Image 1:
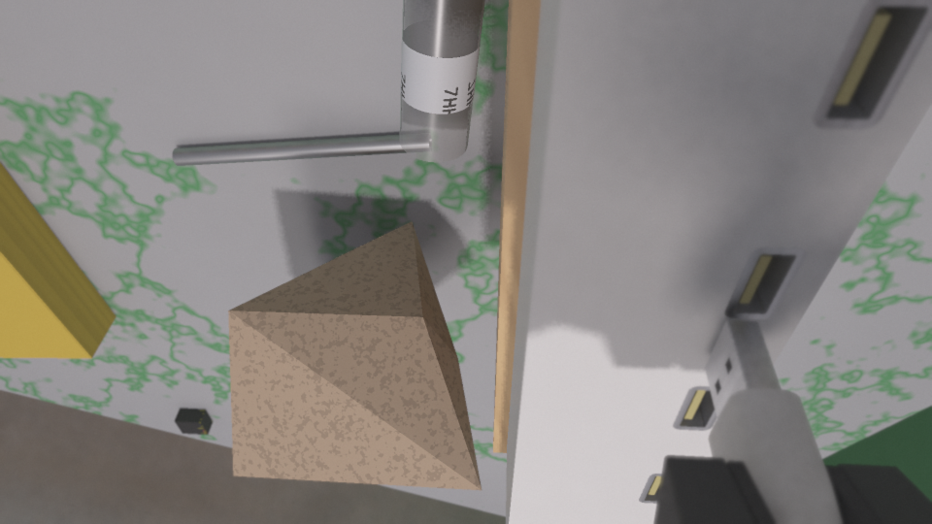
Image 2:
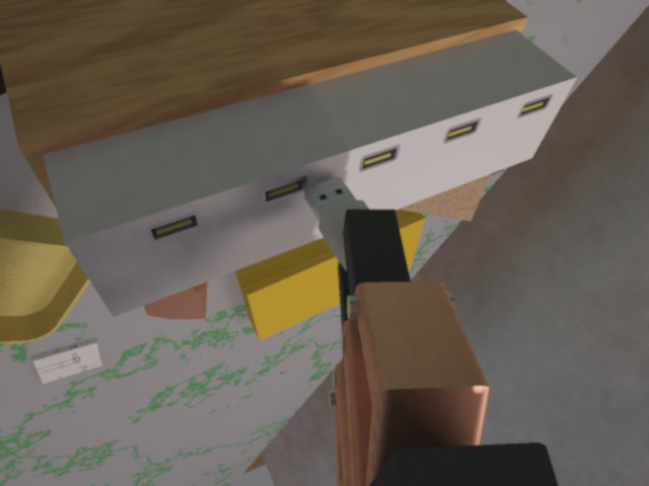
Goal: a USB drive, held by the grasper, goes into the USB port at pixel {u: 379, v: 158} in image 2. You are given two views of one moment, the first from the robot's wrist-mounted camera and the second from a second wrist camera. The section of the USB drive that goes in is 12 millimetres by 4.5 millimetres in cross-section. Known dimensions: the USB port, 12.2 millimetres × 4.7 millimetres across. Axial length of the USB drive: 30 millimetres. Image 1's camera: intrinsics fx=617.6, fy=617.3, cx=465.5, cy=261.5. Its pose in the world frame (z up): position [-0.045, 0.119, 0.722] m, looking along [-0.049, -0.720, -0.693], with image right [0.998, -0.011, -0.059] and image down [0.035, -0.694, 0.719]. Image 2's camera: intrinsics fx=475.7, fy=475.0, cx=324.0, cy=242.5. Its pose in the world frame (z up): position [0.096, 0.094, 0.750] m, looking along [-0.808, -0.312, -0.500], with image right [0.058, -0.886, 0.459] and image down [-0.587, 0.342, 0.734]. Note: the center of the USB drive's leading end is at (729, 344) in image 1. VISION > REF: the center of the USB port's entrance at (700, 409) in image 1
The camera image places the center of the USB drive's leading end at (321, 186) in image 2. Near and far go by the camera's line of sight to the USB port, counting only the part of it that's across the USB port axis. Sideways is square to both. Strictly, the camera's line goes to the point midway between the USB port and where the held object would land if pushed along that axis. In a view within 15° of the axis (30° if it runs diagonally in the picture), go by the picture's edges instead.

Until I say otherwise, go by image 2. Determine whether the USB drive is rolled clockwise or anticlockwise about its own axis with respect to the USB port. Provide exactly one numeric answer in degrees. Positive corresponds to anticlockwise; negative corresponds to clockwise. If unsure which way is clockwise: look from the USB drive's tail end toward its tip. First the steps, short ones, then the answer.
Across its tip, its midline runs from (303, 192) to (339, 180)
Matched to the USB port, that would run from (303, 192) to (339, 180)
So it's rolled about 0°
=> 0
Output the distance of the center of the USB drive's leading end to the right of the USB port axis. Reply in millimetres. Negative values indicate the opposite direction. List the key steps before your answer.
Tip at (321, 186), USB port at (379, 158)
Gap along the axis ≈ 1.8 mm
Pushed straight in, it lands at (318, 182)
Its miss has a component of 63.0 px to the left
Scale that way ≈ 3.27 px/mm
Offset = 63.0 / 3.27 = 19.3 mm
=> -19.3
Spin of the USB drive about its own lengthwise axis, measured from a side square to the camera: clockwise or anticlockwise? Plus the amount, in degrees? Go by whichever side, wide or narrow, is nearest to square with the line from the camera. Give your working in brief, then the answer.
Across its tip, its midline runs from (303, 192) to (339, 180)
Square to the camera, that would run from (305, 197) to (338, 175)
So it's rolled about 25° clockwise
=> 25° clockwise
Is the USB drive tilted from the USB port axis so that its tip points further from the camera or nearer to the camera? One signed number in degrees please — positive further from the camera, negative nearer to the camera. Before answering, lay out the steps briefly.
Tip at (321, 186)
10 mm back along its center line: (337, 209)
If it were straight, that would be at (337, 209)
The difference has a component of 0.0 px further from the camera
At about 1.86 px/mm, that's 0.0 / 1.86 = 0.0 mm
Its tail end leans asin(0.0 / 10) = 0° that way
=> 0
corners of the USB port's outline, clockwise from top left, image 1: (696, 389), (724, 390), (705, 427), (678, 426)
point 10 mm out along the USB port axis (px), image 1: (713, 462)
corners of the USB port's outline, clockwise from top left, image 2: (363, 158), (397, 147), (394, 158), (361, 169)
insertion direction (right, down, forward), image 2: [-0.46, -0.73, 0.50]
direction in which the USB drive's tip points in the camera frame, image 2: [-0.46, -0.73, 0.50]
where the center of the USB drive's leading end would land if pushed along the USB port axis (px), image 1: (727, 335)
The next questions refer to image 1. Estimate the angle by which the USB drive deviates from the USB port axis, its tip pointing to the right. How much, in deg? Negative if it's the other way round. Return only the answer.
0
